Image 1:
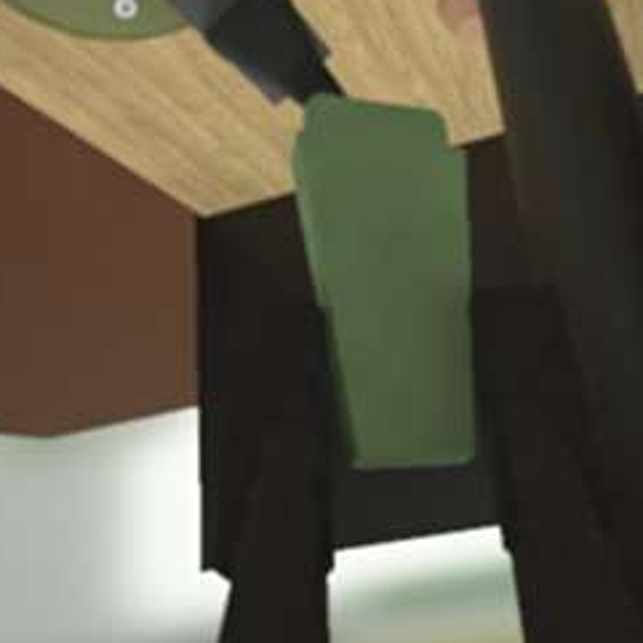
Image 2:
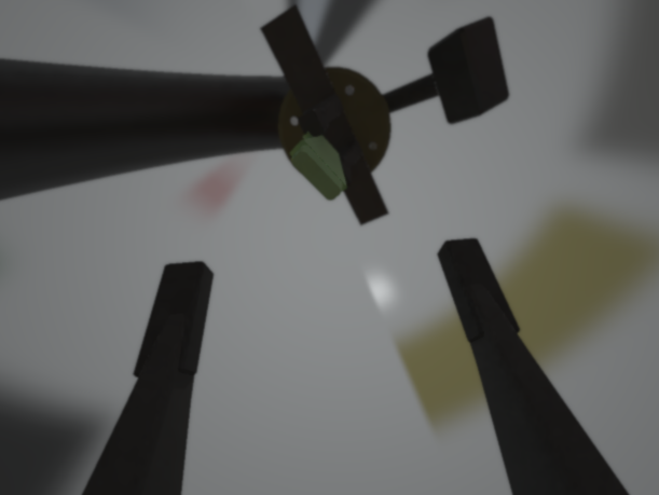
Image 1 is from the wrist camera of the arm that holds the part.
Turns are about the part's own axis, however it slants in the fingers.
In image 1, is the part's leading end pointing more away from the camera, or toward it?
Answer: Away
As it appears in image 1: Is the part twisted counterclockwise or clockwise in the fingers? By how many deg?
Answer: Clockwise, 16 degrees
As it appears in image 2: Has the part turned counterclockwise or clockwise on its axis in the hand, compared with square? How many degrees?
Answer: Counterclockwise, 16 degrees
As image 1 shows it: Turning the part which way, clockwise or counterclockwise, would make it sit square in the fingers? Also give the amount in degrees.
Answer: Counterclockwise, 16 degrees
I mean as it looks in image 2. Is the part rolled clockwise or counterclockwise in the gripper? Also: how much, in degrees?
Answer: Counterclockwise, 16 degrees
